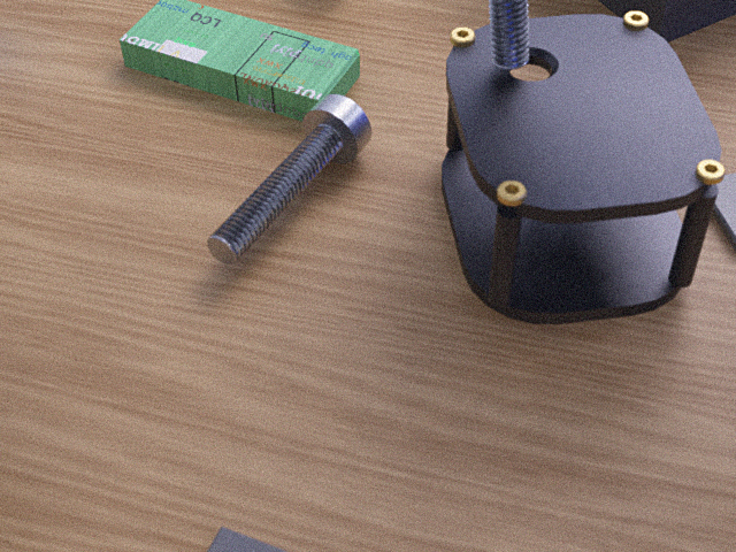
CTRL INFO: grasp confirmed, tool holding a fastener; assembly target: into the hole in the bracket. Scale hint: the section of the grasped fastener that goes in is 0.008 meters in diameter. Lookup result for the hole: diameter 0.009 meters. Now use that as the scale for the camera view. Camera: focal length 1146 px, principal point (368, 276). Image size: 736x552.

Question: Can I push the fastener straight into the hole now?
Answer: Not yet. Swing the fastener's tail end 6 degrees right and 5 degrees to the near side, pivoting on its lower end. Shift the fastener 4.4 mm right and 3.0 mm to the far side. Then slide it straight in.
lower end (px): (510, 60)
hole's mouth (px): (531, 63)
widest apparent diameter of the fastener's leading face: 37 px
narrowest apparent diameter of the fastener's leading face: 19 px
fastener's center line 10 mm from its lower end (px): (508, 17)
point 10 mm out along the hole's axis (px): (535, 24)
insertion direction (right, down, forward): [0.01, 0.67, 0.74]
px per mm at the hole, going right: 4.8
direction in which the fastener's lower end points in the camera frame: [0.11, 0.74, 0.66]
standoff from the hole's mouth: 2.6 mm
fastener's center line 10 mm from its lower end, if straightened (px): (514, 20)
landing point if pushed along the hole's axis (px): (509, 70)
